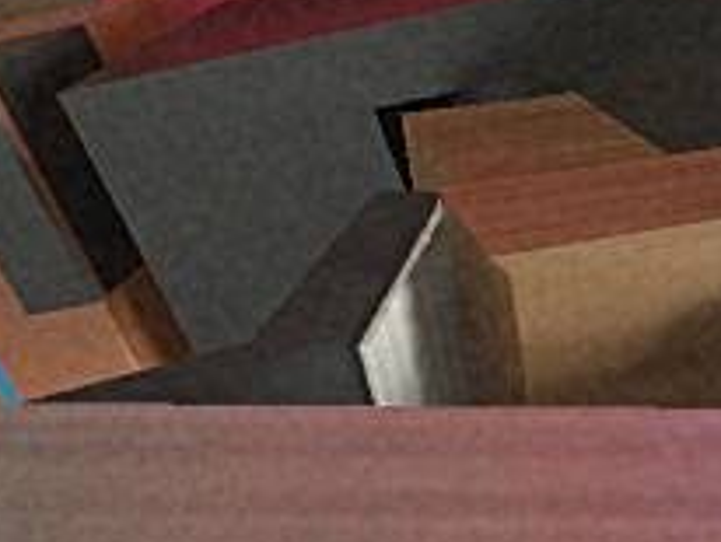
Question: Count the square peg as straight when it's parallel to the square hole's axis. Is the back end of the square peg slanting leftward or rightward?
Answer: It slants rightward.
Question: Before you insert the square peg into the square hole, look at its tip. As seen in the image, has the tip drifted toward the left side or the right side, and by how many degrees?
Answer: The left side, 27 degrees
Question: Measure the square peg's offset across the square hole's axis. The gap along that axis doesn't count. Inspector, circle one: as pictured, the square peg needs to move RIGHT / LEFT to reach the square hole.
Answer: Left
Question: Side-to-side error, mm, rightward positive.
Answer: 3 mm
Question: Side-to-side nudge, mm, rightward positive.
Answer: -3 mm
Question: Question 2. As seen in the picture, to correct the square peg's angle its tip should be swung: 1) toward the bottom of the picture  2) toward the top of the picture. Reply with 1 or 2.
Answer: 2
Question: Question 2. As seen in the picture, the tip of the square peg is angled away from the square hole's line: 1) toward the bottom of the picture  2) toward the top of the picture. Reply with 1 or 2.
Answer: 1
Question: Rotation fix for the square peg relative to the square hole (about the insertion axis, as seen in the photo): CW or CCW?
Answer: CCW
